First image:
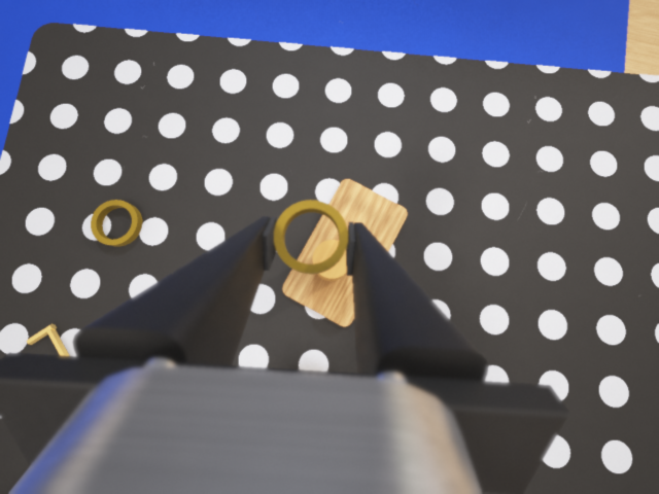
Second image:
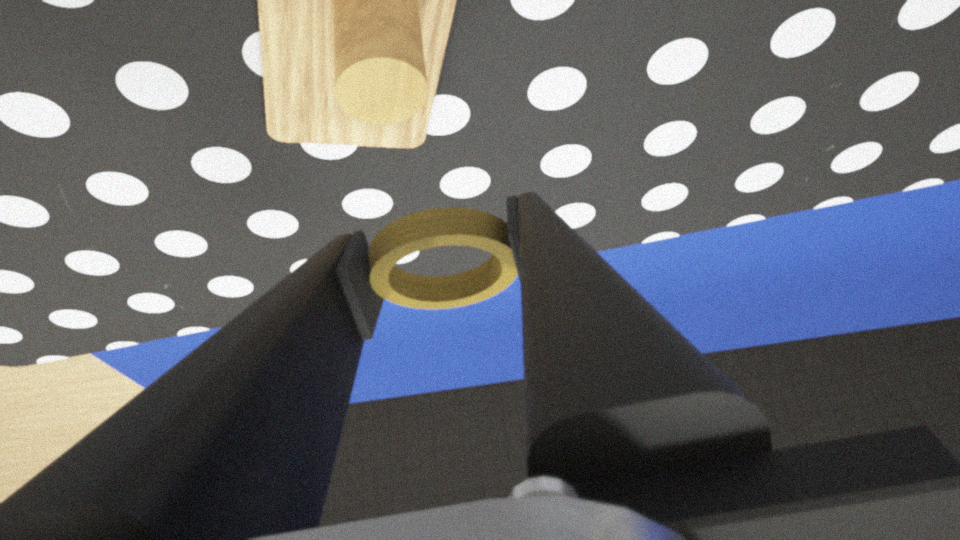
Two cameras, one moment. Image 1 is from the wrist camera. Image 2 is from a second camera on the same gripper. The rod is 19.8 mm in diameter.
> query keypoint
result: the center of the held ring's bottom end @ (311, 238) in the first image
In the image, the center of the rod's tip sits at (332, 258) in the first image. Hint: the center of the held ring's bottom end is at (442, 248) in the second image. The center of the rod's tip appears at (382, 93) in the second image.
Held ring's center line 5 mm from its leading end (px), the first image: (311, 236)
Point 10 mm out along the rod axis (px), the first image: (332, 256)
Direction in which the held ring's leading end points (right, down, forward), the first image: [-0.01, 0.15, 0.99]
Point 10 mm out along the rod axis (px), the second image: (384, 128)
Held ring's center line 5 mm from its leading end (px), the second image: (445, 271)
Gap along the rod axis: 40.1 mm
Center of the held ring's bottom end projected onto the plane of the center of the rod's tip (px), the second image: (425, 91)
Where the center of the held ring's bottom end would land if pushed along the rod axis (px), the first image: (314, 252)
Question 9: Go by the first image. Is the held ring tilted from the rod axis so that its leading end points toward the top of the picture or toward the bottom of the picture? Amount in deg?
0 degrees
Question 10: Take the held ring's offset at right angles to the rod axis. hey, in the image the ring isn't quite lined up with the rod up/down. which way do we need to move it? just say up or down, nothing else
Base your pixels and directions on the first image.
down
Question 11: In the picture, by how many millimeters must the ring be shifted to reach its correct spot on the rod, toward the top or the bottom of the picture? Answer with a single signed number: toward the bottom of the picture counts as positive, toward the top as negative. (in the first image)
+3.2 mm
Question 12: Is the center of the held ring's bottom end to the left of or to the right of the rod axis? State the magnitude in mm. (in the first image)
8.8 mm left
